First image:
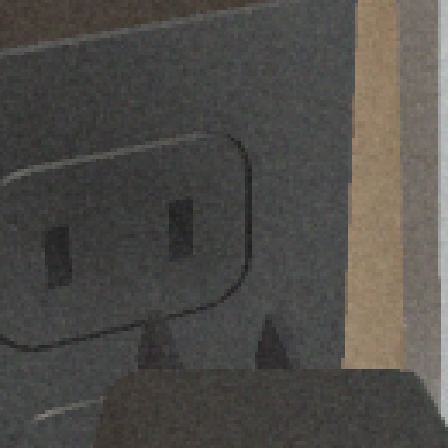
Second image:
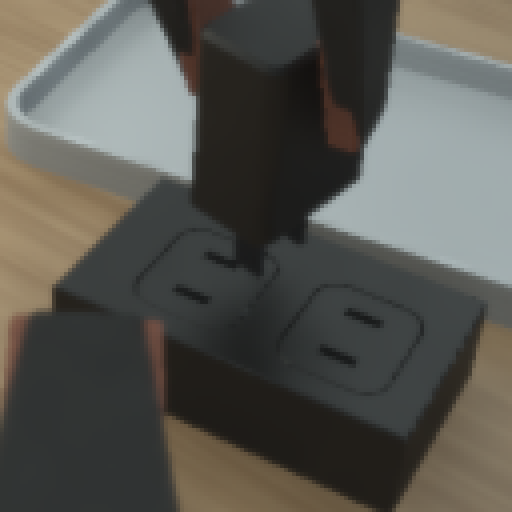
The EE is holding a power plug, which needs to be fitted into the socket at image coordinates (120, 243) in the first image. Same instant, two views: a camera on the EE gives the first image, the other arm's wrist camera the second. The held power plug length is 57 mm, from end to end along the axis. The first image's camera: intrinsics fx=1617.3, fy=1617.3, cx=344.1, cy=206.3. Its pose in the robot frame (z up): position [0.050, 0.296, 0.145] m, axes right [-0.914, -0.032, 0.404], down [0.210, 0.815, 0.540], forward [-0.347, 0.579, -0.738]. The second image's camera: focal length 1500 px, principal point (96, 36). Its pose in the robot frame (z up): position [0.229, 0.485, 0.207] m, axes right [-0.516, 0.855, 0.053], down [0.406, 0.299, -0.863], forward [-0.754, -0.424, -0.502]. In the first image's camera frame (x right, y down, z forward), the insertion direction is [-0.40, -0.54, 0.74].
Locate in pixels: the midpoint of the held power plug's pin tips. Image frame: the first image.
(208, 333)

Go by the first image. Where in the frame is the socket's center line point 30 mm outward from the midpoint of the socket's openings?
(226, 438)

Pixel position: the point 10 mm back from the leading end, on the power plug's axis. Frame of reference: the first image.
(233, 397)

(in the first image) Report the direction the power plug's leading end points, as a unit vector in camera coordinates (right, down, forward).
[-0.31, -0.56, 0.76]

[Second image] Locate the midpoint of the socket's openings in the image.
(207, 277)

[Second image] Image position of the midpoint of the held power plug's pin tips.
(269, 253)

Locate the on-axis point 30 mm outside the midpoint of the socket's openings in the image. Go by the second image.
(221, 151)

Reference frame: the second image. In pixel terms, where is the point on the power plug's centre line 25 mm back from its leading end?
(279, 155)

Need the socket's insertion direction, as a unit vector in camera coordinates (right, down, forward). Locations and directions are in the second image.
[-0.05, 0.86, 0.50]

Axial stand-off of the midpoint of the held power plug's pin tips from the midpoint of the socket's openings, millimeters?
6 mm

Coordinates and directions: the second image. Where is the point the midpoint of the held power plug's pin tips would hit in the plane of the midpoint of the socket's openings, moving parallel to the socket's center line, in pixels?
(266, 276)

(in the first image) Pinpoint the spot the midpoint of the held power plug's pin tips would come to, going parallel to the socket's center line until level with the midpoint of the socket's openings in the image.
(190, 301)

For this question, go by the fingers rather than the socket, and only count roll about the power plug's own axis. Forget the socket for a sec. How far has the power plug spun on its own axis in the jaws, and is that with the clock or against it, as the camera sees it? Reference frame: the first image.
14 degrees with the clock

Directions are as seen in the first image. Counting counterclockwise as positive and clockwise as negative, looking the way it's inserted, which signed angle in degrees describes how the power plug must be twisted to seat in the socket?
14°

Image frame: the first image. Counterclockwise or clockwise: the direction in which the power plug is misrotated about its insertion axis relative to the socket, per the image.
clockwise

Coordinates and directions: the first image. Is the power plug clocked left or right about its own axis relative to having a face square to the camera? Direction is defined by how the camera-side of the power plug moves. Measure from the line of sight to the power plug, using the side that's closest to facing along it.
right

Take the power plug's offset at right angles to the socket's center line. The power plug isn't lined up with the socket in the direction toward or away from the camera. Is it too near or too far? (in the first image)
Too far

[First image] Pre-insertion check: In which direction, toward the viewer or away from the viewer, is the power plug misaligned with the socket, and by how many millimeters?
Away from the viewer, 11 mm

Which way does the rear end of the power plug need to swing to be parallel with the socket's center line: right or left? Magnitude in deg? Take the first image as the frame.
5° right

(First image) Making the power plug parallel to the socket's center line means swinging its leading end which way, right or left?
left

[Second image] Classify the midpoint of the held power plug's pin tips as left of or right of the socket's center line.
right
